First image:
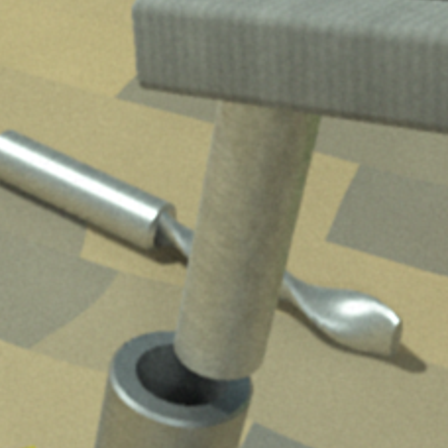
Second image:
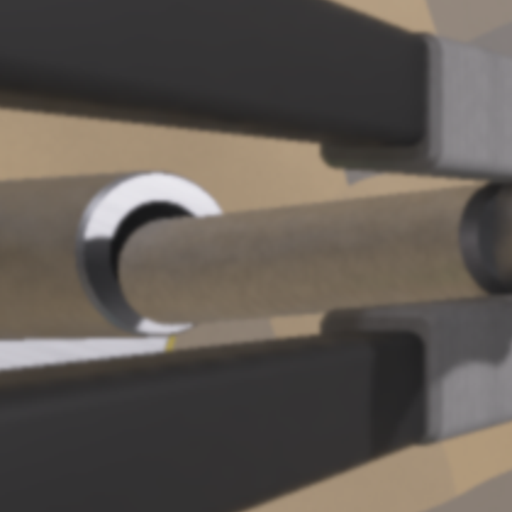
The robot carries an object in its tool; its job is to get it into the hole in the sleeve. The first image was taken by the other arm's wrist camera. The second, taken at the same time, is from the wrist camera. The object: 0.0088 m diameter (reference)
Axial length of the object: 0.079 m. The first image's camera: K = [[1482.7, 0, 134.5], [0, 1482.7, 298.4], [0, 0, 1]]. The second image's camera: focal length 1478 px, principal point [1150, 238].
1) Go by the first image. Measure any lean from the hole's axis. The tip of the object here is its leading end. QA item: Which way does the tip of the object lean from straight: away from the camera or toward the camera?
The tip leans 2° away from the camera.
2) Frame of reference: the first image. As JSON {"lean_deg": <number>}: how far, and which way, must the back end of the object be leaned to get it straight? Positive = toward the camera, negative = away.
{"lean_deg": -2}
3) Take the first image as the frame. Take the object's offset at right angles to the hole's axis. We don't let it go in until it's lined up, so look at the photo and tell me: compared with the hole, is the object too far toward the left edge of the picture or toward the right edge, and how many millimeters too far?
Toward the right edge, 2.9 mm
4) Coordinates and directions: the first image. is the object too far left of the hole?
no
